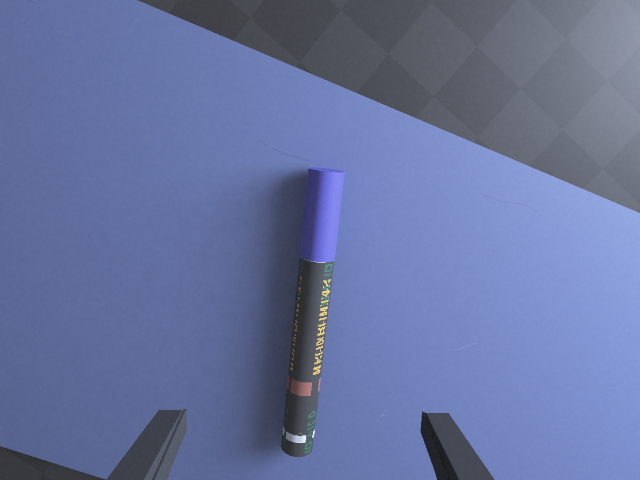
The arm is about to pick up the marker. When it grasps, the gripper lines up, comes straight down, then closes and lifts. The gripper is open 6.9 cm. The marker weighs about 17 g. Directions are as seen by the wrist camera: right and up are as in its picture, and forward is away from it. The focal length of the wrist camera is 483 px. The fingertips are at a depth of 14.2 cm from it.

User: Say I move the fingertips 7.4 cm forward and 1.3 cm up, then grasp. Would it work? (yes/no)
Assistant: no
